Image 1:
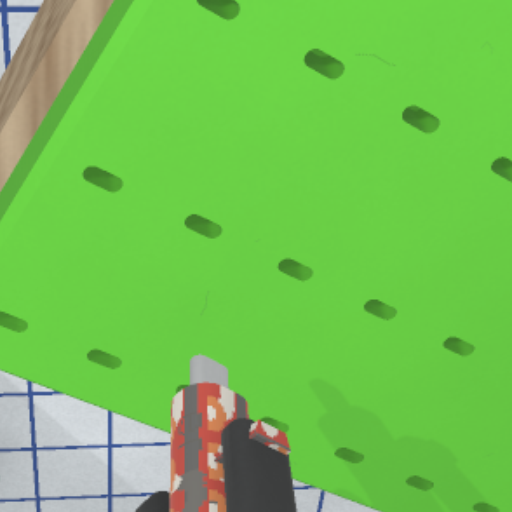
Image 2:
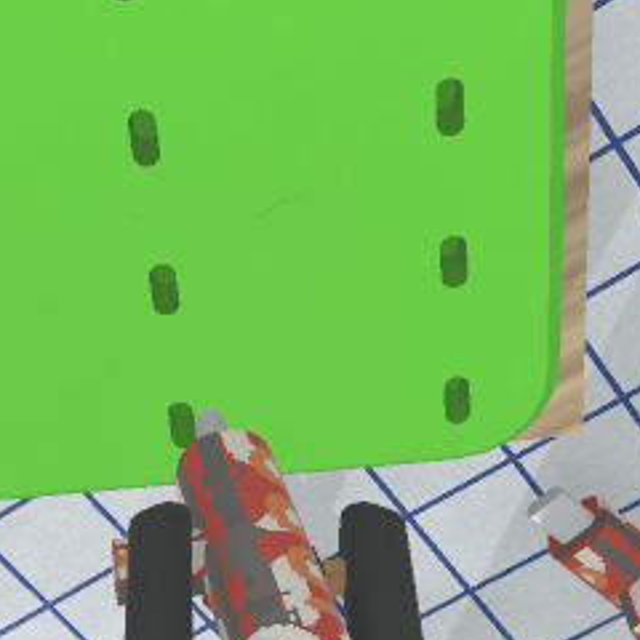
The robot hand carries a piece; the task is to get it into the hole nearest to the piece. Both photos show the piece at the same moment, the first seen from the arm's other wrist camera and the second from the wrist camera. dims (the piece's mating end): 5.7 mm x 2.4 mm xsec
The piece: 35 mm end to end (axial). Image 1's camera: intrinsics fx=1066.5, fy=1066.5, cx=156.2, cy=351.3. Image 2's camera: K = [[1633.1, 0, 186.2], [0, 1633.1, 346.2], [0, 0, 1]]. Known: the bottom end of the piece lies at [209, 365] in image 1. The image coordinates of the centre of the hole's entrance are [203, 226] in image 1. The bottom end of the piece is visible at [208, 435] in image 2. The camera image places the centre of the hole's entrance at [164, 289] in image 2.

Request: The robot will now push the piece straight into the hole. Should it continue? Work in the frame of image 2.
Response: No. Tilt the piece's rear end 11 deg left, pivoting on its tip. Roll it 6 deg counterclockwise, as seen from its rear end. Shift the piece 4.1 mm left. Then guide it straight in.
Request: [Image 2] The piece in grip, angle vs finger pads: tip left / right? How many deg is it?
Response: Left, 11 deg
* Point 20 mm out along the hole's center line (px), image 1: [220, 313]
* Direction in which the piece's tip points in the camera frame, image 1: [0.02, -0.77, 0.63]
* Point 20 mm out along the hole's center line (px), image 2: [162, 400]
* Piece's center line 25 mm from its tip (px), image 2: [276, 619]
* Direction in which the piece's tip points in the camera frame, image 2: [-0.19, -0.50, 0.84]
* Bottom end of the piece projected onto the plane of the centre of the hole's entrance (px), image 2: [204, 285]
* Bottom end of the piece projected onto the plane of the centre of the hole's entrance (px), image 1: [188, 246]
